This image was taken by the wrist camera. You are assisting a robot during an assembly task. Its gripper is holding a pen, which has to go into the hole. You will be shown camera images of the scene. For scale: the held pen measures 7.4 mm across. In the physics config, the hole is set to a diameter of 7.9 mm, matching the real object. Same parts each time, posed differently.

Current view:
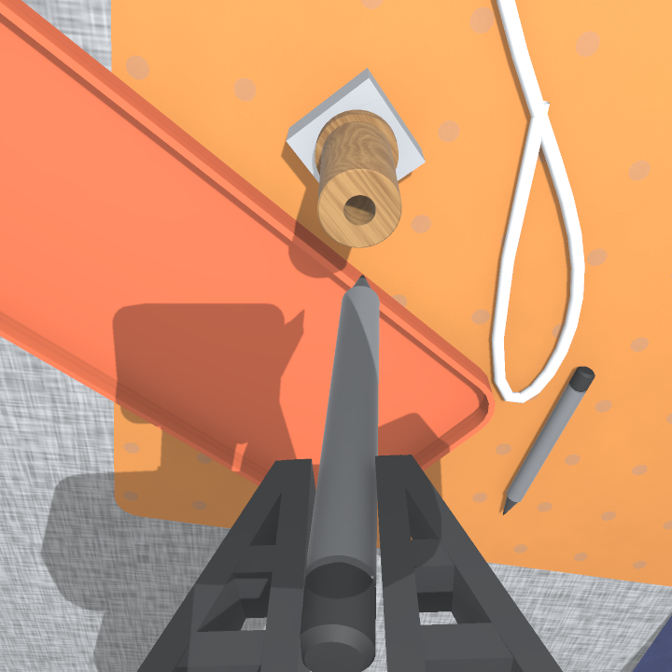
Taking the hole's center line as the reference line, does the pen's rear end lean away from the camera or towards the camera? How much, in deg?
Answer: 7 degrees towards
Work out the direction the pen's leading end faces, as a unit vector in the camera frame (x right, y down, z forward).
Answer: [0.07, -0.48, 0.88]

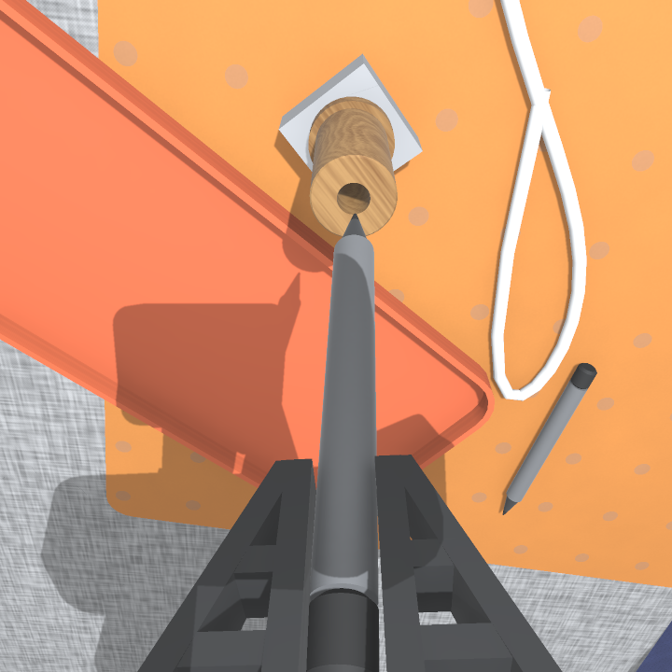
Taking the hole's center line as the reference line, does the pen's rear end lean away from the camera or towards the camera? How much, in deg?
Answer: 6 degrees away
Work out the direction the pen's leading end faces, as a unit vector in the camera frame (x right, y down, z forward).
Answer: [0.04, -0.66, 0.75]

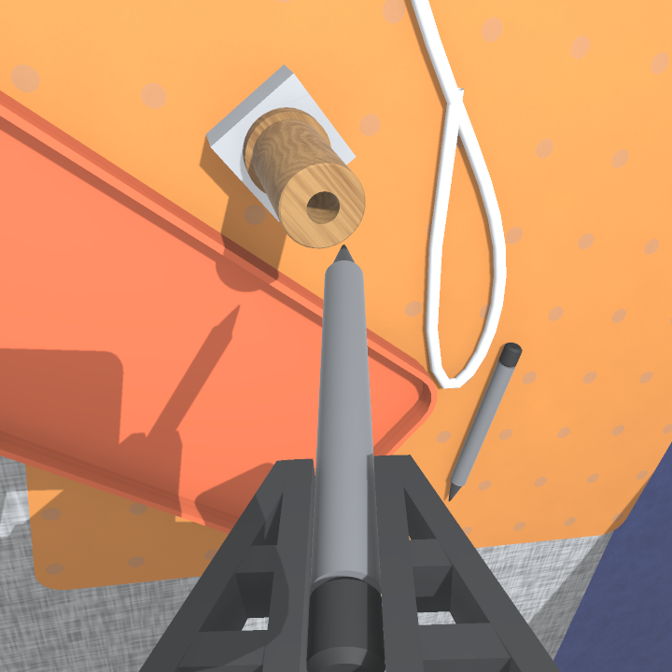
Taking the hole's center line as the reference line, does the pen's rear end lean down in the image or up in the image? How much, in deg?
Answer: 1 degree down
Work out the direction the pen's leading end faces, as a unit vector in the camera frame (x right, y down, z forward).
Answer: [0.01, -0.57, 0.82]

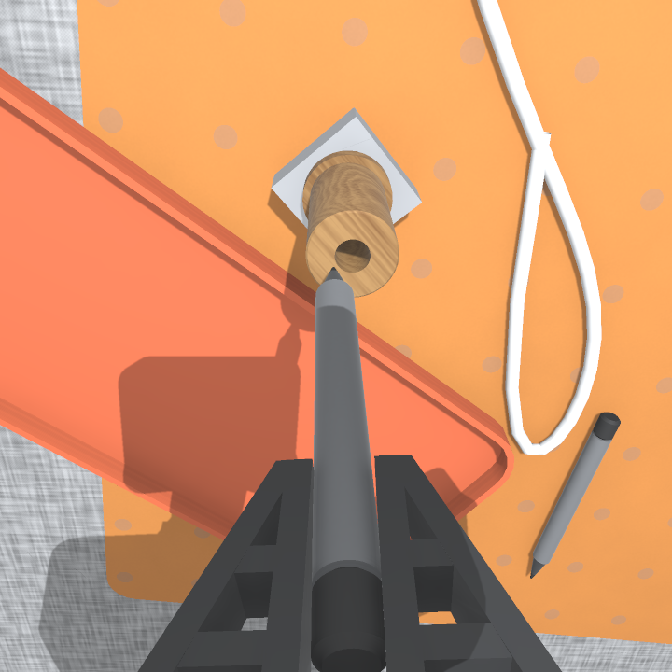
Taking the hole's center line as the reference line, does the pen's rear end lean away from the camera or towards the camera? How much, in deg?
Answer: 0 degrees
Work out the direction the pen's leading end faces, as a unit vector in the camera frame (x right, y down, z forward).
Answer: [-0.02, -0.50, 0.86]

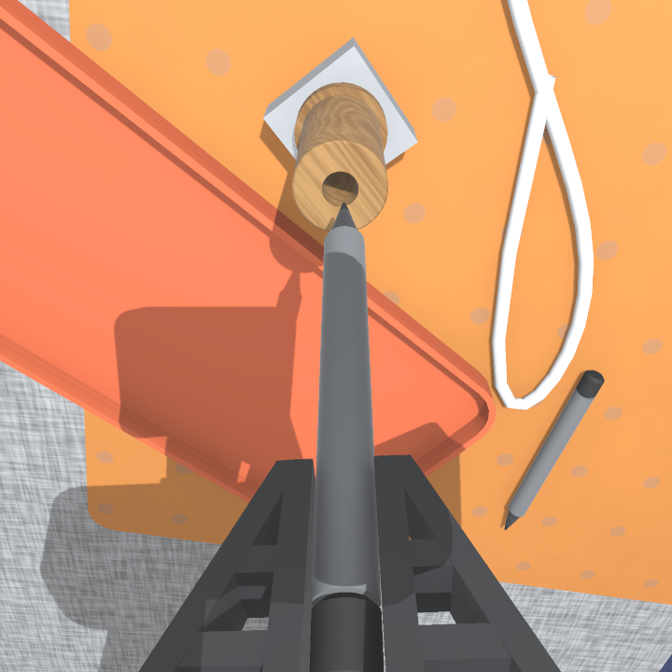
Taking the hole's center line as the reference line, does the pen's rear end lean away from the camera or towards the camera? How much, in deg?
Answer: 9 degrees away
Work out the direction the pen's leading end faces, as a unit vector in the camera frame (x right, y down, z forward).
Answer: [0.01, -0.69, 0.73]

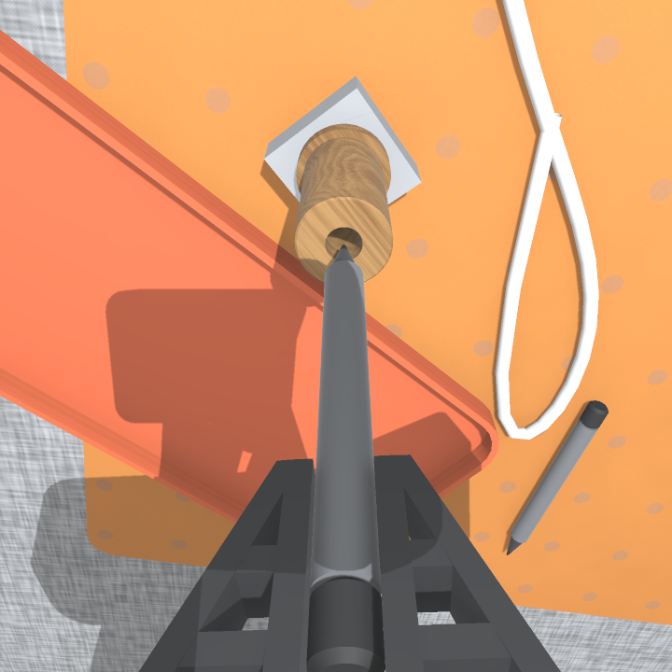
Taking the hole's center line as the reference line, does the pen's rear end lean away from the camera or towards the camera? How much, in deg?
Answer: 0 degrees
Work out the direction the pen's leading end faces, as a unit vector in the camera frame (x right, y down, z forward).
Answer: [0.01, -0.57, 0.82]

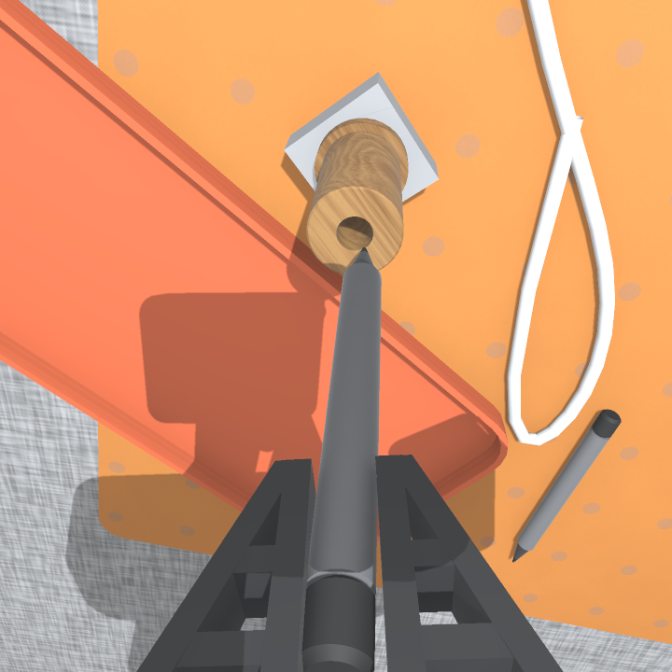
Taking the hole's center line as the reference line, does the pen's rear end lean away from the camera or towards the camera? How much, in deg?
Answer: 0 degrees
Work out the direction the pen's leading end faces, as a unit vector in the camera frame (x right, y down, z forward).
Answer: [0.07, -0.56, 0.82]

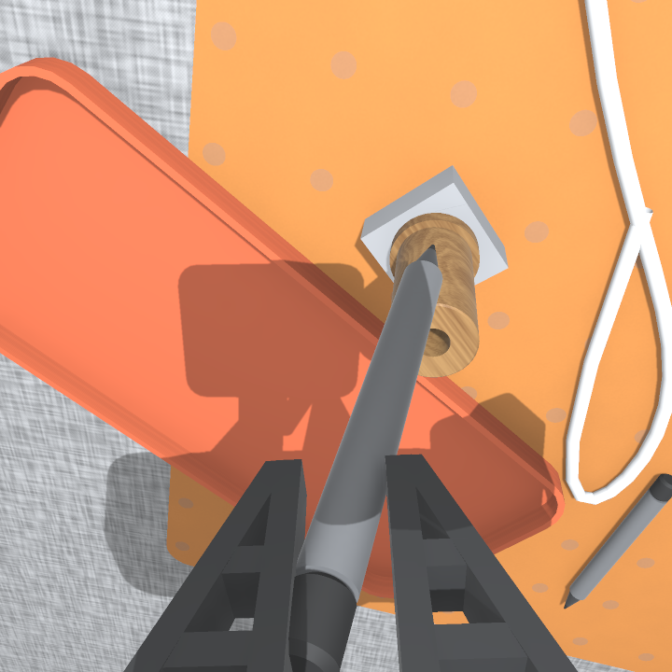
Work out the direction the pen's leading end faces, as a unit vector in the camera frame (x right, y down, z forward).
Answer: [0.26, -0.56, 0.78]
